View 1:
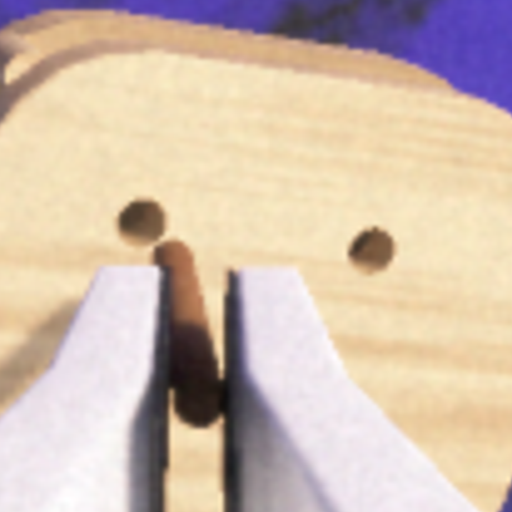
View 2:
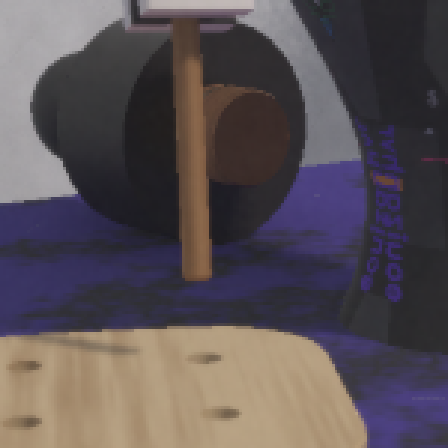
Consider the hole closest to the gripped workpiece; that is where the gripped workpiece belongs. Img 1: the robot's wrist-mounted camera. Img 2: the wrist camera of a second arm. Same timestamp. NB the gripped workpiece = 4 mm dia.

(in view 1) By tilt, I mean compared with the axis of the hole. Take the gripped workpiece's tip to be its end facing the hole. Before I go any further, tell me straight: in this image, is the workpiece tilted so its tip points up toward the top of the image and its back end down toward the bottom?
No
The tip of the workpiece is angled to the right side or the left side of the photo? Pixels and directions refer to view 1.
It is angled to the right side.
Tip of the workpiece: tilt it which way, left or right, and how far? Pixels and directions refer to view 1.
13° to the left
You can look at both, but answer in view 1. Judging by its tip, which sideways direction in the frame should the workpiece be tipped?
Left
